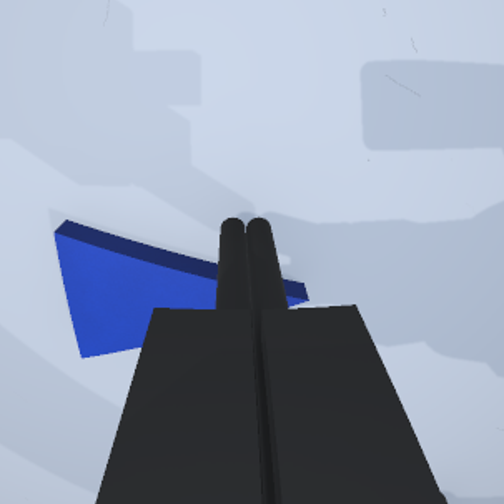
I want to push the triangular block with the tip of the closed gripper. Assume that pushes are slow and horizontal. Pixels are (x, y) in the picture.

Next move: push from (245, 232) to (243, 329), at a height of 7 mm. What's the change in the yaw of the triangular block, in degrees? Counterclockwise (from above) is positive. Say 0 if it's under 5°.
-32
